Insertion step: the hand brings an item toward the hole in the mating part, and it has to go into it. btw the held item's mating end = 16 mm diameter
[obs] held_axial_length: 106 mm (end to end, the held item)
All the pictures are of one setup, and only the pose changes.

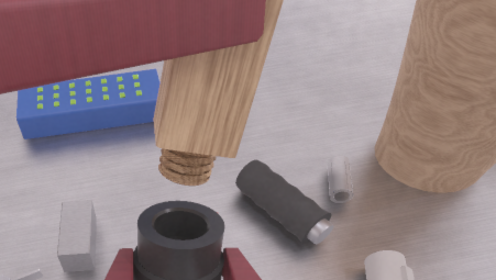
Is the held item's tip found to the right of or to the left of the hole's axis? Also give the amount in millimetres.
0.2 mm left
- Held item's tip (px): (183, 173)

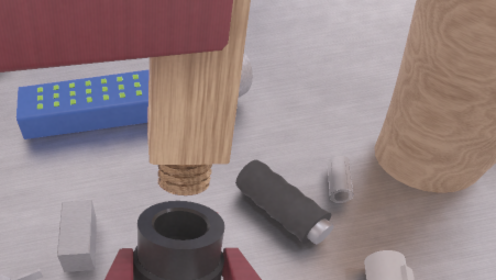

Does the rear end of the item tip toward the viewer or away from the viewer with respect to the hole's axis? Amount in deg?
0°

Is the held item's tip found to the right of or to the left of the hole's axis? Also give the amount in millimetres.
0.0 mm
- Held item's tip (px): (183, 183)

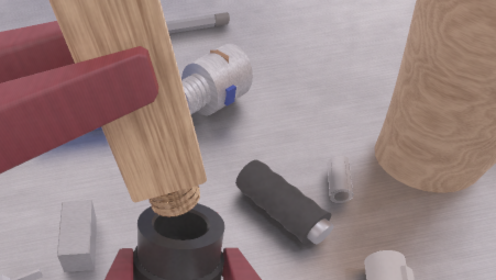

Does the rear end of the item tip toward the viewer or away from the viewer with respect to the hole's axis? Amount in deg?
10° toward

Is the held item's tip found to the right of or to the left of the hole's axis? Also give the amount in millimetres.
1.9 mm left
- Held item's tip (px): (176, 200)

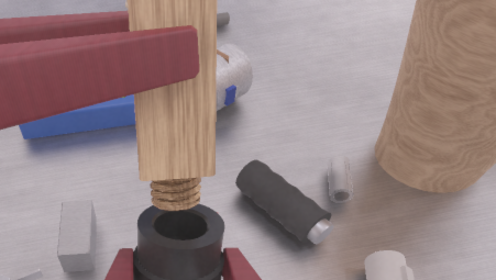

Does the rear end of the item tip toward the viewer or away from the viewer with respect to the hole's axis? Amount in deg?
7° away

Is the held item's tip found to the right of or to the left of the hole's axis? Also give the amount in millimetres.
2.0 mm left
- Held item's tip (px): (175, 201)

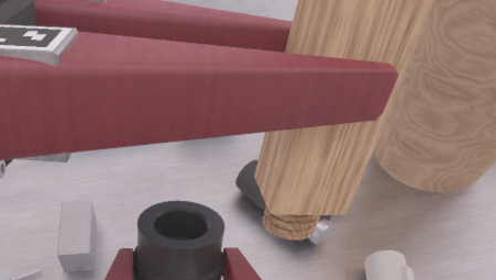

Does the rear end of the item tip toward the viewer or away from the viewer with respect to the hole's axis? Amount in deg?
2° toward

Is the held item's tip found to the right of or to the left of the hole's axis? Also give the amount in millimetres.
32.6 mm right
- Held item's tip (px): (287, 225)

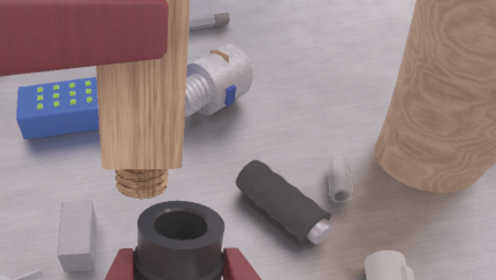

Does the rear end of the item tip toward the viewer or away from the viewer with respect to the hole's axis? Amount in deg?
2° toward

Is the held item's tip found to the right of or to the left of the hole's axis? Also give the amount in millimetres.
12.5 mm left
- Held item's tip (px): (141, 186)

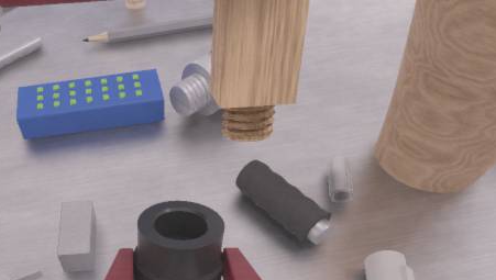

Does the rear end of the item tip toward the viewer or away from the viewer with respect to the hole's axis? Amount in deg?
3° away

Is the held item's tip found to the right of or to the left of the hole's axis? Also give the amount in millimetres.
17.3 mm right
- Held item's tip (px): (246, 133)

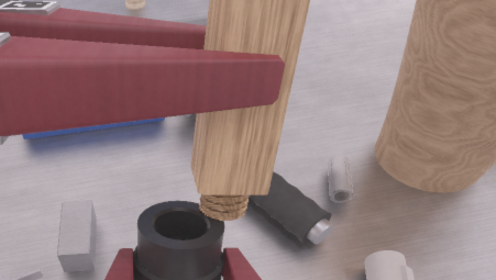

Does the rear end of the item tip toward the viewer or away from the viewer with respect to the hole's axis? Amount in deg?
1° away

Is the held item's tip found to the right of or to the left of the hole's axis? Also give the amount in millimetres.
13.0 mm right
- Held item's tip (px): (222, 209)
